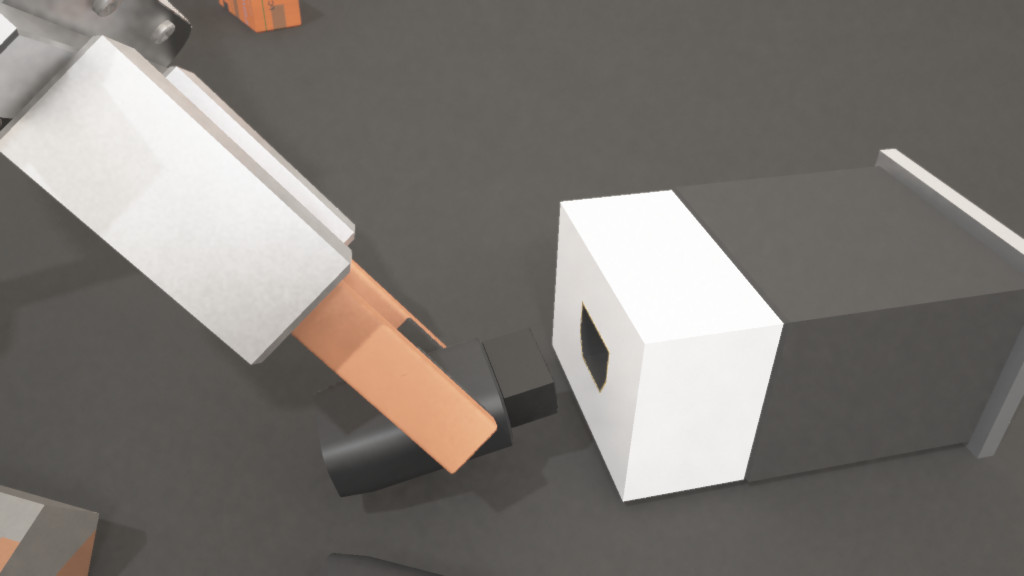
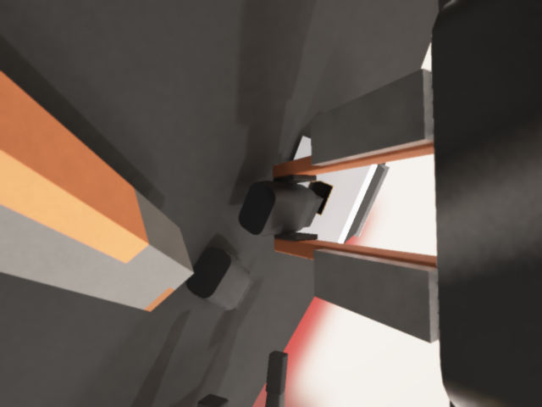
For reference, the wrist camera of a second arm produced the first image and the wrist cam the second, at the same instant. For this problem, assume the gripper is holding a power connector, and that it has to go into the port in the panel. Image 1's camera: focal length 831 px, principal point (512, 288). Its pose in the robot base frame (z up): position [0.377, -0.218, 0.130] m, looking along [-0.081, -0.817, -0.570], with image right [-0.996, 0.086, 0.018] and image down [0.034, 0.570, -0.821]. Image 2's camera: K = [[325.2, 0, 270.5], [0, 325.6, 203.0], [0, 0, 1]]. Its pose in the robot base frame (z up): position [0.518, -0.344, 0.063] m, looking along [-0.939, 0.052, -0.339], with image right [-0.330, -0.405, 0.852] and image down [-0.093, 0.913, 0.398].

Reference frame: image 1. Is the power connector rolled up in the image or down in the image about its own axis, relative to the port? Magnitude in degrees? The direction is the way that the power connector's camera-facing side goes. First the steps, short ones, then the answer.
Across its leading end, its midline runs from (533, 347) to (558, 402)
Matched to the port, that would run from (533, 349) to (558, 400)
So it's rolled about 4° down in the image
Answer: down, 4 degrees
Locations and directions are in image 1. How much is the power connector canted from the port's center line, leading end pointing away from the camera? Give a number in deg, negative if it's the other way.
-6
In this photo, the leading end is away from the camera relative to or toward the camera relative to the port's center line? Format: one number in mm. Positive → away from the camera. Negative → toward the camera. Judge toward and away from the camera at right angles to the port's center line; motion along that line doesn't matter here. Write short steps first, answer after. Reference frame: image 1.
Image 1: leading end at (545, 373), port at (593, 350)
Image 2: leading end at (307, 207), port at (316, 196)
Let g be the gap along the axis, d the offset away from image 1's camera, and s the offset downward in image 1
s ≈ 3.2 mm
In image 1 it looks 9.8 mm out along the axis: 0.96 g + 0.29 d = 9.8
In image 2 it looks 5.1 mm across the axis (down is positive): -0.98 d + 0.22 s = 5.1
Solving: g = 11.6 mm, d = -4.5 mm
Answer: -4.5
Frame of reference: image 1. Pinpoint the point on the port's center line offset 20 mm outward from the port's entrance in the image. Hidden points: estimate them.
(497, 364)
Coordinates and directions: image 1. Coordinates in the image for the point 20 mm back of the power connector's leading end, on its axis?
(447, 405)
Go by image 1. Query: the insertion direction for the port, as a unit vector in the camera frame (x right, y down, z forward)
[0.97, -0.12, 0.20]
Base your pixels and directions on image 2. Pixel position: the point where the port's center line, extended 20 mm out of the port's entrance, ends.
(305, 197)
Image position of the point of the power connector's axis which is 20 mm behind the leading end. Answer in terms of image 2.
(287, 207)
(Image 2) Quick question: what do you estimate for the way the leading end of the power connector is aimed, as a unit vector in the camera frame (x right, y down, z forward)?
[0.55, 0.00, 0.83]
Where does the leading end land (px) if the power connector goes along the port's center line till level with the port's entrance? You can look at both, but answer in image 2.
(313, 206)
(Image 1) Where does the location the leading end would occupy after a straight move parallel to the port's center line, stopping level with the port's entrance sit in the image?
(602, 365)
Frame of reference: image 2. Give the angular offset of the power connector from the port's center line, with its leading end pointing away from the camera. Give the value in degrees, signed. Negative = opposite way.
-10
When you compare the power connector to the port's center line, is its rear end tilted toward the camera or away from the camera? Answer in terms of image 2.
away
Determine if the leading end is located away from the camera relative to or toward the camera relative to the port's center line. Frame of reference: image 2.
away
